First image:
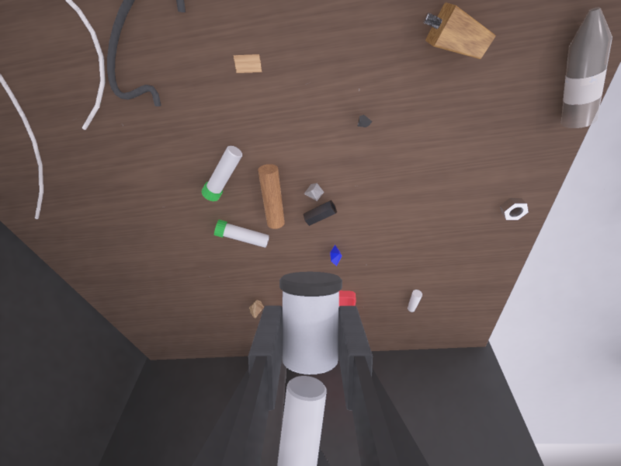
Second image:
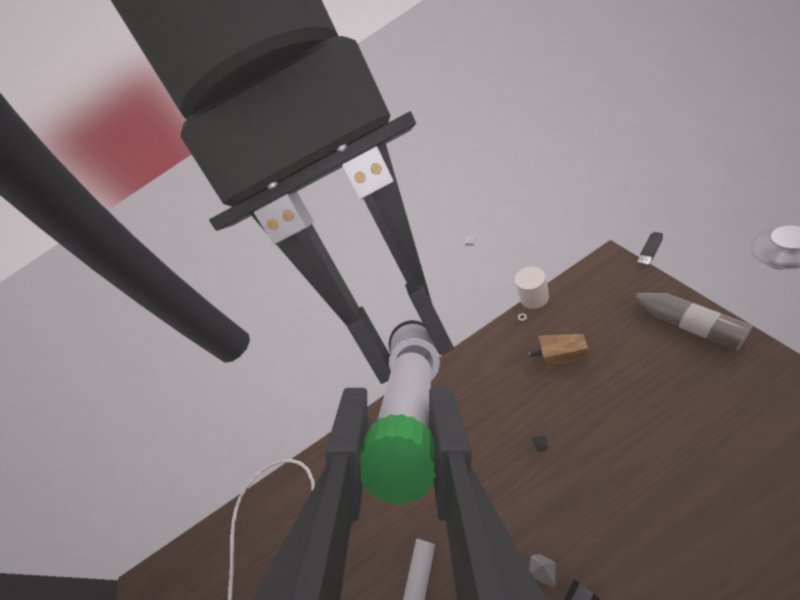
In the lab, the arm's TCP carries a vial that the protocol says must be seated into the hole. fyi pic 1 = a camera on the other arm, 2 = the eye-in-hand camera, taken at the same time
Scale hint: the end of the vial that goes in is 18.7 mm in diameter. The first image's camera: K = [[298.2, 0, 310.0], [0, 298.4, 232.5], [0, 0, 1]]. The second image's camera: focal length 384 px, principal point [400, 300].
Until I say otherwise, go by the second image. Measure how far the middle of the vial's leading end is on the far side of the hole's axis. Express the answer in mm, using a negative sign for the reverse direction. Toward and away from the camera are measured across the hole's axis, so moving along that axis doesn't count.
-1
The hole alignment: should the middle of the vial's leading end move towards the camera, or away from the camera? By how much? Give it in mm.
1 mm away
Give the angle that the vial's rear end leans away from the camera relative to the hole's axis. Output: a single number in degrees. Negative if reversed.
4
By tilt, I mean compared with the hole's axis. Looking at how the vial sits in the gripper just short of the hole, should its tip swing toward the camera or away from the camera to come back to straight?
Its tip should swing 4° away from the camera.
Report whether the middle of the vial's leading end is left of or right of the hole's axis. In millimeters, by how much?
2 mm left
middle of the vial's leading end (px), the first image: [307, 386]
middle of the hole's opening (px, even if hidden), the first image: [310, 360]
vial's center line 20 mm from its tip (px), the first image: [301, 426]
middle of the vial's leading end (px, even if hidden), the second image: [411, 370]
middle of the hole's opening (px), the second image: [414, 363]
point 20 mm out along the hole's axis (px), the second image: [416, 376]
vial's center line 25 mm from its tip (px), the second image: [407, 394]
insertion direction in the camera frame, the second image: [0.00, -0.16, 0.99]
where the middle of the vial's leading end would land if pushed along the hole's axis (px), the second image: [411, 362]
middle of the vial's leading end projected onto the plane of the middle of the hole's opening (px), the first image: [307, 361]
